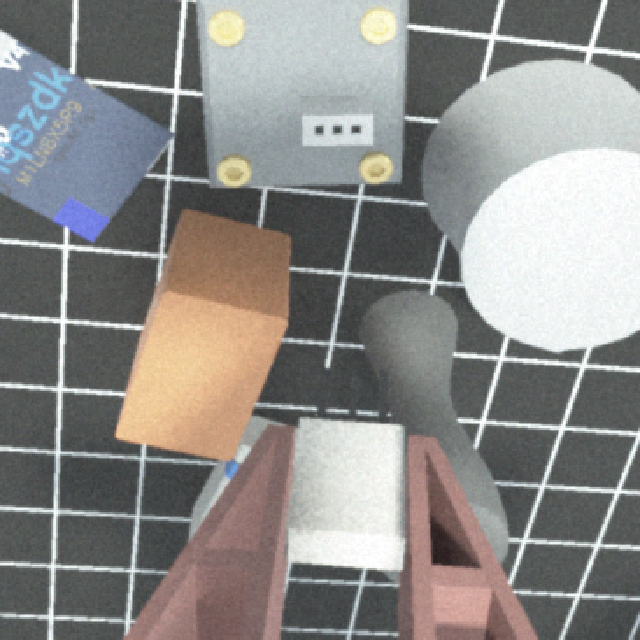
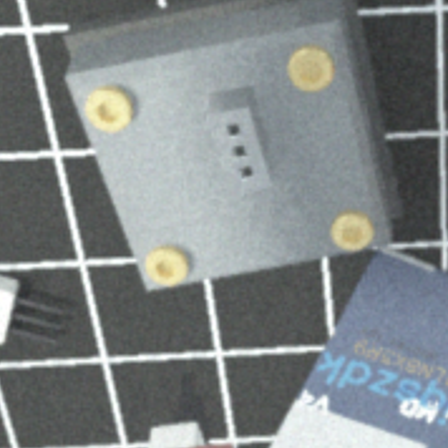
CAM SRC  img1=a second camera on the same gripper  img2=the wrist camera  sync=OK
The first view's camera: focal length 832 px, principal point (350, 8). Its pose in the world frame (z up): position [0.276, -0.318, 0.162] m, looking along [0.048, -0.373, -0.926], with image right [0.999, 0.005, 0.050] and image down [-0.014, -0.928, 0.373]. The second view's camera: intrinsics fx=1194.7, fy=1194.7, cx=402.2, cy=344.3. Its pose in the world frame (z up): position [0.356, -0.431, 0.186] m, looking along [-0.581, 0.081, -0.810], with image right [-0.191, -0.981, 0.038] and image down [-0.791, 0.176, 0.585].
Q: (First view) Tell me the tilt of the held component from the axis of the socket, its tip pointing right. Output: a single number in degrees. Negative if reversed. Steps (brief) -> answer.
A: Tip at (354, 372)
20 mm back along its center line: (345, 524)
If it were straight, that would be at (365, 528)
The difference has a component of 19.7 px left
At about 10.02 px/mm, that's 19.7 / 10.02 = 2.0 mm
Its rear end leans asin(2.0 / 20) = 6° that way, so its tip points right
Answer: 6
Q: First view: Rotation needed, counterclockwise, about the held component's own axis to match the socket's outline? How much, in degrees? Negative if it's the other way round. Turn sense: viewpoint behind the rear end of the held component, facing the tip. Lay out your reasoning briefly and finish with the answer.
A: Across its tip, its midline runs from (322, 369) to (387, 374)
Matched to the socket, that would run from (322, 370) to (387, 373)
So it's rolled about 2° clockwise
Answer: 2
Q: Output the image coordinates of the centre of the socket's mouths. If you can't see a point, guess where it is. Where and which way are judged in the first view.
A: (337, 130)
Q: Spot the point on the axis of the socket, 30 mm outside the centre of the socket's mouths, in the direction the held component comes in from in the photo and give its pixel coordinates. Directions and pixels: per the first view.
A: (344, 229)
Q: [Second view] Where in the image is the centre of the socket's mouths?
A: (239, 152)
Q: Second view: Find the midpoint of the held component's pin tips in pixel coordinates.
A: (198, 398)
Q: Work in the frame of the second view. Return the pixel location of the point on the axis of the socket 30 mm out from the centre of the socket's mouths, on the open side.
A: (222, 259)
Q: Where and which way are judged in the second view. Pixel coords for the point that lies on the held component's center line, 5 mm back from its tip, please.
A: (194, 432)
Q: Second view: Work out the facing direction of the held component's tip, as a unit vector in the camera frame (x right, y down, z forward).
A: [-0.04, -0.67, 0.75]
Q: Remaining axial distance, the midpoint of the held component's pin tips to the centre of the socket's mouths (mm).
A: 58.5 mm
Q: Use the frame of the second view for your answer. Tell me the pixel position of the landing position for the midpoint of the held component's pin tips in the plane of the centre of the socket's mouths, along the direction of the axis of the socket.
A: (238, 152)
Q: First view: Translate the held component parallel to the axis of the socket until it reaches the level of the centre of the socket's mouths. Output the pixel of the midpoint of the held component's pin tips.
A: (337, 129)
